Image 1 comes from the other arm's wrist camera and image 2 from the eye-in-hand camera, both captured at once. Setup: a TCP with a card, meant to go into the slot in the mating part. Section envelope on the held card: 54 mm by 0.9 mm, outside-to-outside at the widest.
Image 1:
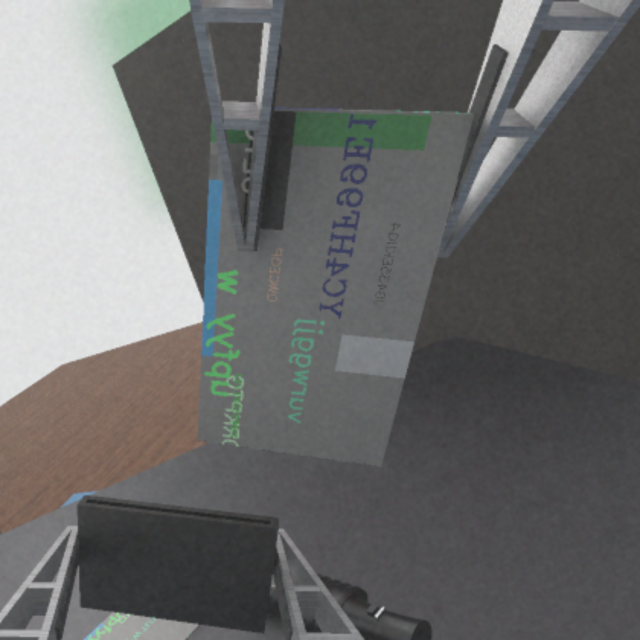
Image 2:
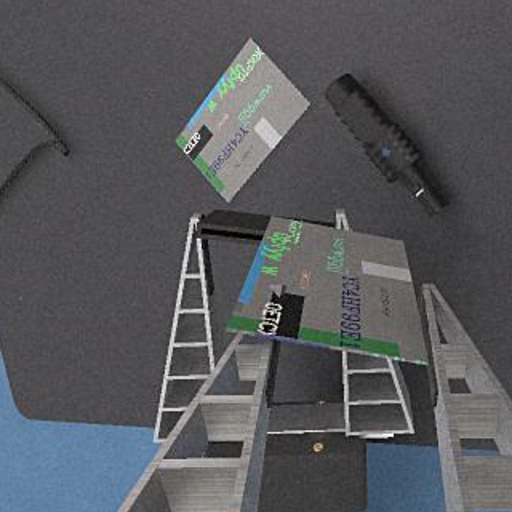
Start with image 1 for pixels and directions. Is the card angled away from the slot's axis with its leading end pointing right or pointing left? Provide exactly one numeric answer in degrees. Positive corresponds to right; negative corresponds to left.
0
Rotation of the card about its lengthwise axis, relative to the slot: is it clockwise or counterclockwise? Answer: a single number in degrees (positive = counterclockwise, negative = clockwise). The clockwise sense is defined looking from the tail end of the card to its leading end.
-4
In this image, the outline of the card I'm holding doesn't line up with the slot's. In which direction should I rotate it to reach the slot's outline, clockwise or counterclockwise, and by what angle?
Counterclockwise, 4°.
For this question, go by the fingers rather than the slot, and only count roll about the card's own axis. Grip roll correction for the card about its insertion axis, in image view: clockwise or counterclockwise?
counterclockwise
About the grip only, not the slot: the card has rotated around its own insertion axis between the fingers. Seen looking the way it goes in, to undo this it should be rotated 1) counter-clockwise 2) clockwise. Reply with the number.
1
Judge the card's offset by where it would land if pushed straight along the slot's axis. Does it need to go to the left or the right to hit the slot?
left
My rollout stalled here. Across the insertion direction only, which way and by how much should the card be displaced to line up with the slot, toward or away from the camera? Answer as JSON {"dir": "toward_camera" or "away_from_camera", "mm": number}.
{"dir": "toward_camera", "mm": 10.1}
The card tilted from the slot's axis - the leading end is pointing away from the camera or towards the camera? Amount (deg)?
away, 10°
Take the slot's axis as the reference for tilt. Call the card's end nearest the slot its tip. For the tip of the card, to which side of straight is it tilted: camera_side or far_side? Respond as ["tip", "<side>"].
["tip", "far_side"]
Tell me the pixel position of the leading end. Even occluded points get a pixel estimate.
(286, 452)
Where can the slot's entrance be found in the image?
(177, 511)
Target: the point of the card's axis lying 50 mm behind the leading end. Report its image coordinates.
(312, 282)
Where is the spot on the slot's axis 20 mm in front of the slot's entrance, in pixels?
(180, 449)
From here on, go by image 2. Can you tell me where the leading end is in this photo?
(337, 229)
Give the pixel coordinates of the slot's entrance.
(265, 238)
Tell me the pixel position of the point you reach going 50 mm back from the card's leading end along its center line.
(334, 285)
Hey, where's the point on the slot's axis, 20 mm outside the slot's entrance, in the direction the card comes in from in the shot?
(259, 248)
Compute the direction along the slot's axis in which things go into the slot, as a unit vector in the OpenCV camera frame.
[-0.05, -0.15, 0.99]
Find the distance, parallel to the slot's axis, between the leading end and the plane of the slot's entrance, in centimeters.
1.78 cm
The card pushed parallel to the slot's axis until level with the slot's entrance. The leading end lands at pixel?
(338, 221)
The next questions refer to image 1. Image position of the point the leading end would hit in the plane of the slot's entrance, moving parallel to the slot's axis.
(279, 505)
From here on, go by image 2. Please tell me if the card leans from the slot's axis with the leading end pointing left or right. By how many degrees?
right, 1°
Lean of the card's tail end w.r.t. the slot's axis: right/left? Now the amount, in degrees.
left, 1°
